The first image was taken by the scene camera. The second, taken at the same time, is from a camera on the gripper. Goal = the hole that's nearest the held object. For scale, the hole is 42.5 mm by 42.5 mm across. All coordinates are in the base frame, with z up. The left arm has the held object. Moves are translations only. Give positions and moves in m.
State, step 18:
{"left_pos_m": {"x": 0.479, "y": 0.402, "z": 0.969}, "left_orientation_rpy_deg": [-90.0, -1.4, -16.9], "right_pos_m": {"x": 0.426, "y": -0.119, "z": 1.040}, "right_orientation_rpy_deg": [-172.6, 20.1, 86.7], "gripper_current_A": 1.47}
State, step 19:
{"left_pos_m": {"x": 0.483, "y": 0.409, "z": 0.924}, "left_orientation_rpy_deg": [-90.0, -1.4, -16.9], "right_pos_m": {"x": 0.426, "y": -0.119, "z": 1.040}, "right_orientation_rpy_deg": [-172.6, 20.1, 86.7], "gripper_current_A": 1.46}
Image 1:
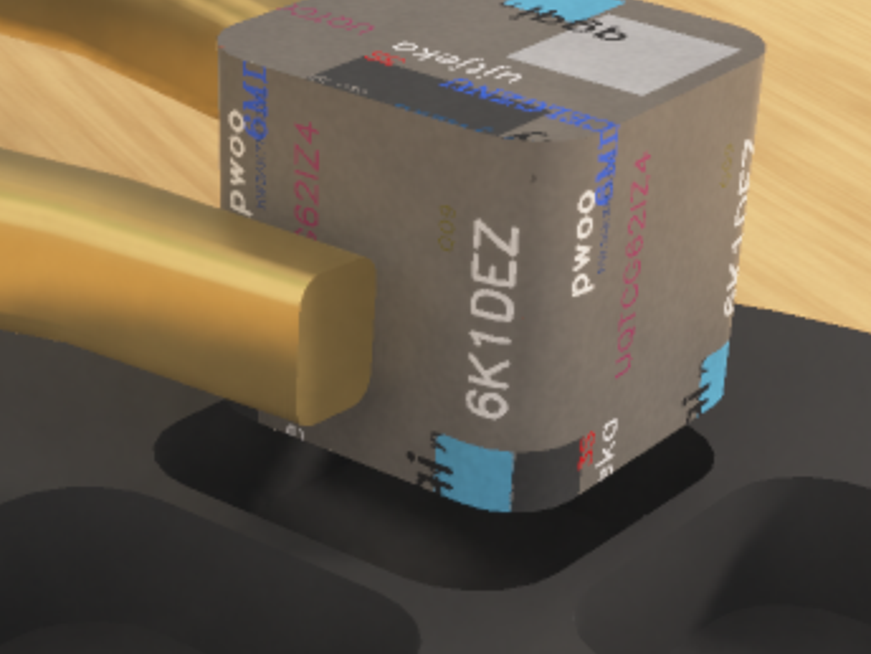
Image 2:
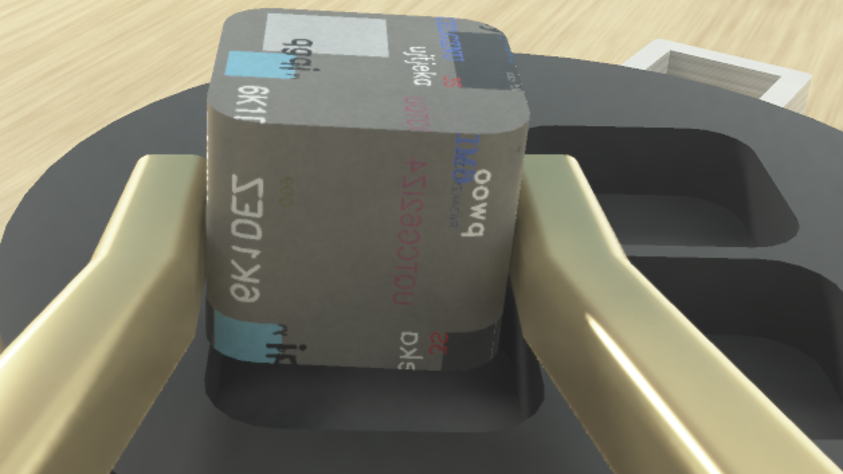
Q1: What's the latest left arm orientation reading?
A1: [-90.0, -1.4, -16.9]

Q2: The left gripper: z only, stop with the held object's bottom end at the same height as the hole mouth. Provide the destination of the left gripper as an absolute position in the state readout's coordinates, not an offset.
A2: {"x": 0.483, "y": 0.409, "z": 0.918}
